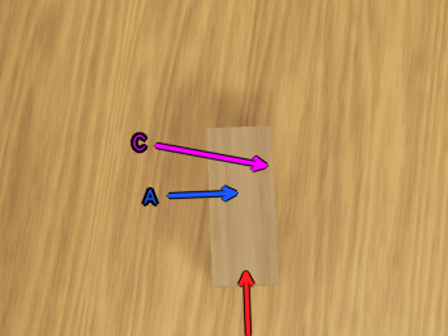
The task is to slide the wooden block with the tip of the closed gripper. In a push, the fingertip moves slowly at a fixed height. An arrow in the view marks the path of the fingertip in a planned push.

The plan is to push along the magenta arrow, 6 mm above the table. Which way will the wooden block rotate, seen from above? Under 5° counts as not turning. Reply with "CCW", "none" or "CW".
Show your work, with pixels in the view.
The push goes from (156, 145) to (264, 165).
In the view, it goes mostly right.
The center of mass is at (242, 210).
The push's line passes above the center of mass.
Pushing right, above the center of mass, turns it clockwise.
Answer: CW
